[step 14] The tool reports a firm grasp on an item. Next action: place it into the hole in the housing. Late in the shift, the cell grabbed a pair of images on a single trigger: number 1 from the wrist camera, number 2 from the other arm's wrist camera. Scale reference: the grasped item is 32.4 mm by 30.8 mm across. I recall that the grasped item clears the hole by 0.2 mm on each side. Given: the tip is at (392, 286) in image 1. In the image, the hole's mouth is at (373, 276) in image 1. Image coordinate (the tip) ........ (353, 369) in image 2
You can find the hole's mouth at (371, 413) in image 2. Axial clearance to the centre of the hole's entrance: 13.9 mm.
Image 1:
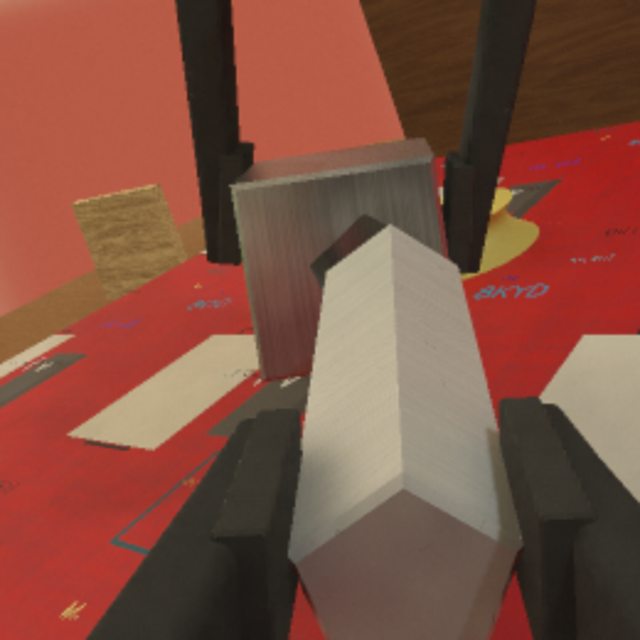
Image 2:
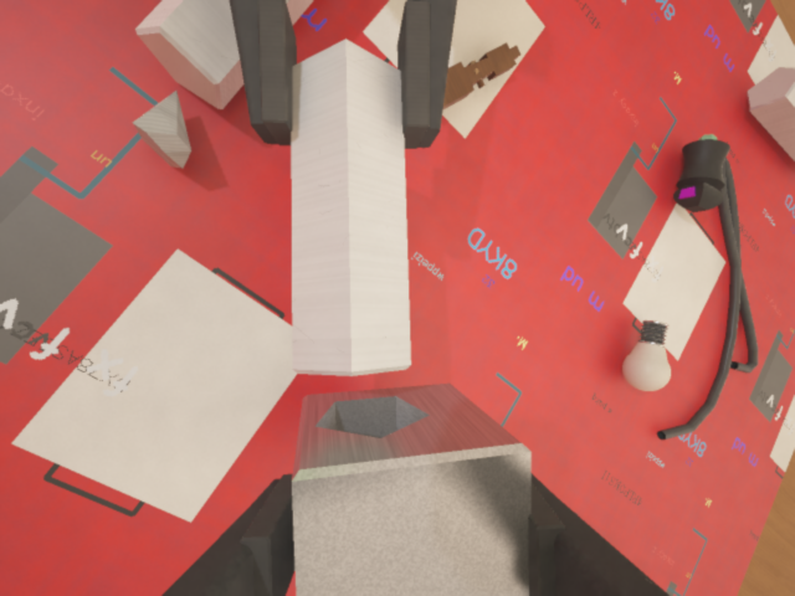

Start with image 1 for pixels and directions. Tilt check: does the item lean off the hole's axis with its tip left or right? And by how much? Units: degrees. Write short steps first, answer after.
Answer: Tip at (392, 286)
50 mm back along its center line: (398, 409)
If it were straight, that would be at (399, 370)
The difference has a component of 1.8 px left
At about 5.42 px/mm, that's 1.8 / 5.42 = 0.3 mm
Its tail end leans asin(0.3 / 50) = 0° that way
=> 0 degrees
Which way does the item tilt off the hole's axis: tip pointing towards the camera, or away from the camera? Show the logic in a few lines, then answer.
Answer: If it were straight, the item would be seen about 18° from end-on
It's seen about 26° from end-on
Its tail end leans 26 - 18 = 8° away from the camera, so its tip points towards the camera
=> towards
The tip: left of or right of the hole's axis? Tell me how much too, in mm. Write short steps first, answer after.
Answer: Tip at (392, 286), hole at (373, 276)
Gap along the axis ≈ 13.9 mm
Pushed straight in, it lands at (391, 270)
Its miss has a component of 18.8 px right
Scale that way ≈ 3.73 px/mm
Offset = 18.8 / 3.73 = 5.0 mm
=> 5.0 mm right
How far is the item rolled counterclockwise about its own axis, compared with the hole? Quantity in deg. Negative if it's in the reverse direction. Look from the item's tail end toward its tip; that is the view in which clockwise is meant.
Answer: -6
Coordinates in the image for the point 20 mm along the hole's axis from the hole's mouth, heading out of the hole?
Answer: (372, 300)
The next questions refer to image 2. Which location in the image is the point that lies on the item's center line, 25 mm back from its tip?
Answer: (351, 283)
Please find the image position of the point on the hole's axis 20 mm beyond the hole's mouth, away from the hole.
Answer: (369, 347)
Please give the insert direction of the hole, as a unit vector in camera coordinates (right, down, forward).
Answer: [0.02, 1.00, 0.07]
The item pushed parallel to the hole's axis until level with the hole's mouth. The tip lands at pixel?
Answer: (354, 416)
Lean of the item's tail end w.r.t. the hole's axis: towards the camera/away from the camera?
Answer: away
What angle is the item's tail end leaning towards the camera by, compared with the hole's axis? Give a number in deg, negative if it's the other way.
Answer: -9
